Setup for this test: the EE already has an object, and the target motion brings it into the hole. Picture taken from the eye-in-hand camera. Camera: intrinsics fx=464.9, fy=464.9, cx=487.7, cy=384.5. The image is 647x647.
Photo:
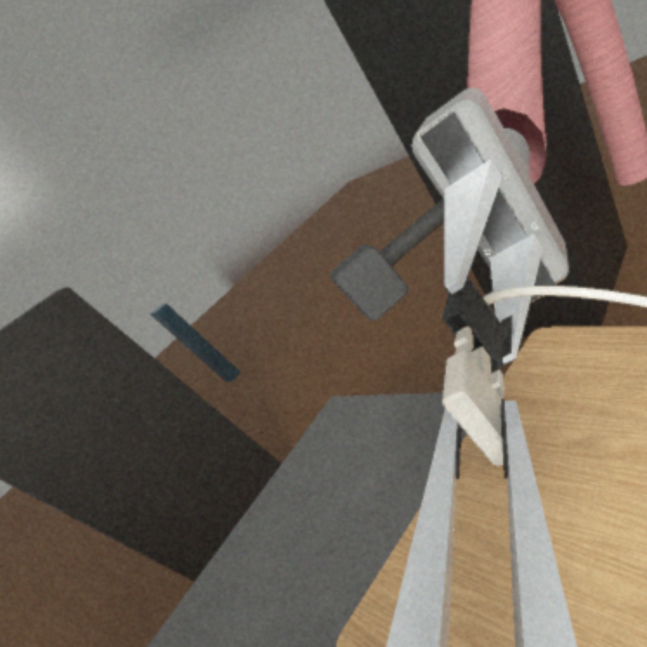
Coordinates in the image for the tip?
[480, 354]

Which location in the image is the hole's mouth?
[473, 343]

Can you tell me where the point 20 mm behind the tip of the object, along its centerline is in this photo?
[480, 385]

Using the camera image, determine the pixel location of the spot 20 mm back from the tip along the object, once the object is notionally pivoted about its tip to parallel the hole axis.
[476, 389]

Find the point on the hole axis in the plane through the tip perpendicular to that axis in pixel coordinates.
[471, 355]

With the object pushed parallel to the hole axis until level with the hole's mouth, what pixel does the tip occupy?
[482, 342]

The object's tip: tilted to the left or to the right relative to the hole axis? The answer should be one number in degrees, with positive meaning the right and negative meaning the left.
-4

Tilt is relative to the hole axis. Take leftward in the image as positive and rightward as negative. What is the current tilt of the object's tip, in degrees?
4°

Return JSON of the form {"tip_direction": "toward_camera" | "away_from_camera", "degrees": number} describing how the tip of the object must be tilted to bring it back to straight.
{"tip_direction": "toward_camera", "degrees": 5}

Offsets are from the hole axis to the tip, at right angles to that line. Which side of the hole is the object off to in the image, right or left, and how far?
Right, 3 mm

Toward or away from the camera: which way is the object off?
Toward the camera

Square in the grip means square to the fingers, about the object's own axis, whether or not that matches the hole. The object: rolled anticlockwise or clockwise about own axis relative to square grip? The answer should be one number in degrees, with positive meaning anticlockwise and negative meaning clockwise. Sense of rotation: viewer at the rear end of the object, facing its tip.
+31
